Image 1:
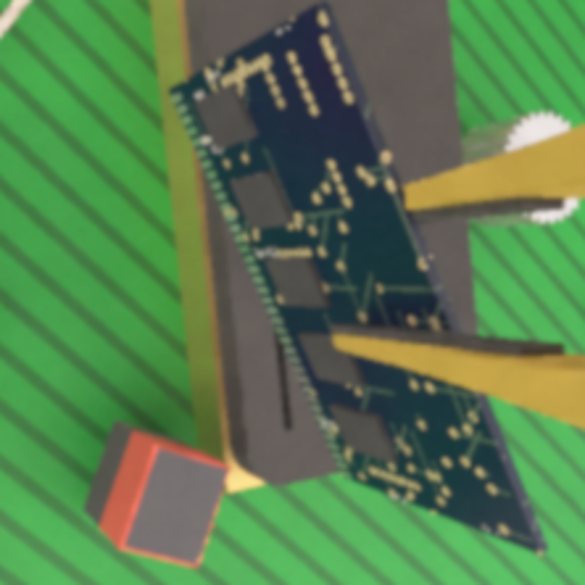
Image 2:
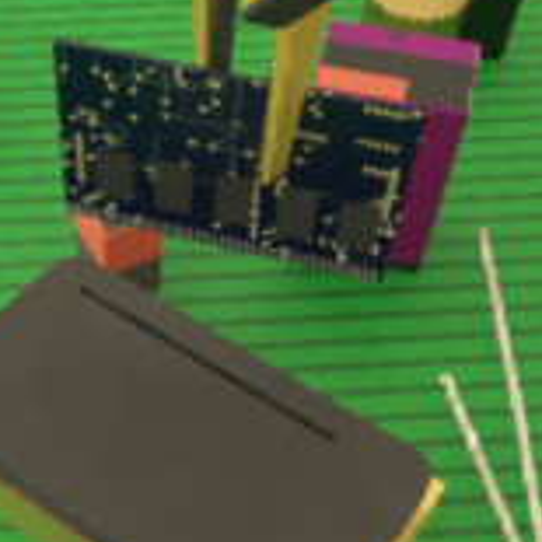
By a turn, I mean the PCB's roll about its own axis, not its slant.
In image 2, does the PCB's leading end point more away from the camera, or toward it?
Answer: away
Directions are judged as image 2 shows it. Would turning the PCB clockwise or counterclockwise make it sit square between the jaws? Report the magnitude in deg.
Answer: clockwise, 26.6°
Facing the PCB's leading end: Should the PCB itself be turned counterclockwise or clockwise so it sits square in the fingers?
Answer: counterclockwise
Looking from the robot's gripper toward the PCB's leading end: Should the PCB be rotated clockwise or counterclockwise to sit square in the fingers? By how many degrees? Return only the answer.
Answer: clockwise, 26.6°
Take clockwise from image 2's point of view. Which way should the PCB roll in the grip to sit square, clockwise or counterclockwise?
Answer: clockwise
